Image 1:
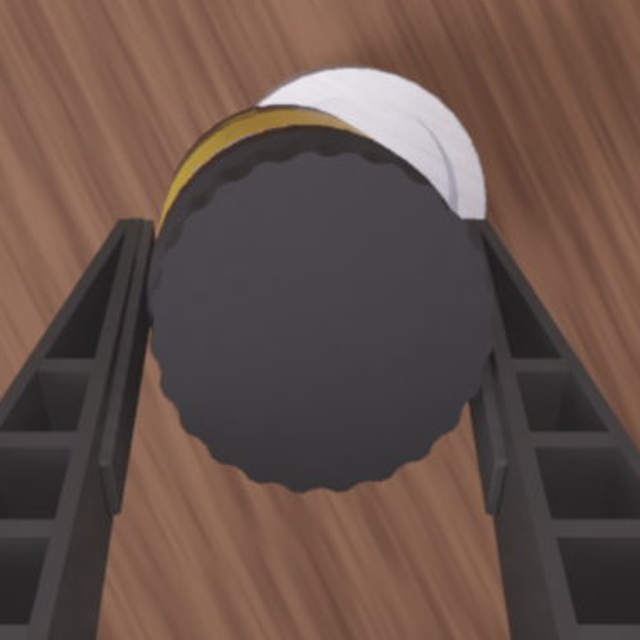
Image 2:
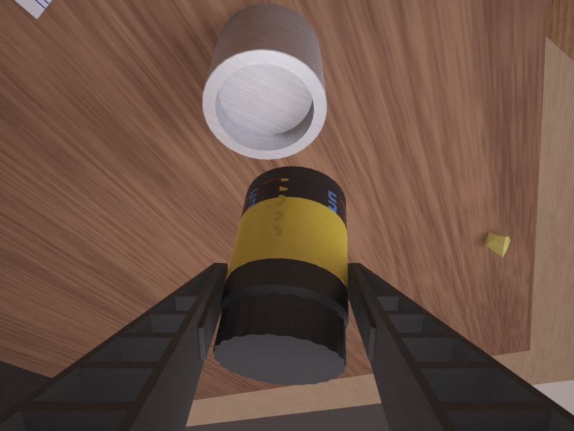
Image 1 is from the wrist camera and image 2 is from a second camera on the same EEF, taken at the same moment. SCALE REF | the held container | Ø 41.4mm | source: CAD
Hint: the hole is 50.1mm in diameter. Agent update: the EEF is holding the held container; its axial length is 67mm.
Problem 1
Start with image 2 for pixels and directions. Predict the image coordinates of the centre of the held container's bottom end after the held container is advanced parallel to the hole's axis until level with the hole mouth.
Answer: (294, 121)
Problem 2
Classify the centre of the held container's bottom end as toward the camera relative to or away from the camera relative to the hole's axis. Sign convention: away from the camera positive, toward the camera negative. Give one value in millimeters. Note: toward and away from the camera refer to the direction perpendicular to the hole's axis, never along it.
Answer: 5.4
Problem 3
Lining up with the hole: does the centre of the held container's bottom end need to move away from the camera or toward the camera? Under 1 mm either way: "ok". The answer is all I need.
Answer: Toward
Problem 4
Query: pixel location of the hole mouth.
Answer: (264, 111)
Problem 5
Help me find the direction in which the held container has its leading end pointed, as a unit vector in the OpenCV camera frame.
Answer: [0.09, -0.74, 0.67]
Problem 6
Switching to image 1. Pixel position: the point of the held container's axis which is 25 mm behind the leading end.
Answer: (293, 247)
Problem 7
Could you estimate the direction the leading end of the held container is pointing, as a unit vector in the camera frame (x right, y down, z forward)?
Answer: [-0.09, -0.06, 0.99]
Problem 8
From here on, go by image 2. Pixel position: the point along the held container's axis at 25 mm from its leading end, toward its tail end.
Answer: (290, 249)
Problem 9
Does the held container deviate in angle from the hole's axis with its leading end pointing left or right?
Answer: Right
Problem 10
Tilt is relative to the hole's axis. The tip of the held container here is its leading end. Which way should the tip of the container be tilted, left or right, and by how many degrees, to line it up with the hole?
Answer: Left, 5 degrees
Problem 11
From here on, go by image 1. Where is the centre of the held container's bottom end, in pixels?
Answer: (282, 218)
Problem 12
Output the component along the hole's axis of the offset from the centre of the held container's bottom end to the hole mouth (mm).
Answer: 57.0
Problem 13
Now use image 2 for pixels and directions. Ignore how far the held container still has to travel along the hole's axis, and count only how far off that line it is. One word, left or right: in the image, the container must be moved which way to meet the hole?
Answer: left
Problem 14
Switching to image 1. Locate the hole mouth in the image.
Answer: (351, 202)
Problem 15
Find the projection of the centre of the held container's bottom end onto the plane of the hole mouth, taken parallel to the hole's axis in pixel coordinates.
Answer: (287, 177)
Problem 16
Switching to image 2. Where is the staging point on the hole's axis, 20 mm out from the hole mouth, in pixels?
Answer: (263, 135)
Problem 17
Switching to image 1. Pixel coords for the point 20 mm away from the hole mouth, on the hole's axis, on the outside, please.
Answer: (355, 216)
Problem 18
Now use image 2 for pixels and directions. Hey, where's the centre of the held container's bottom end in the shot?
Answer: (295, 201)
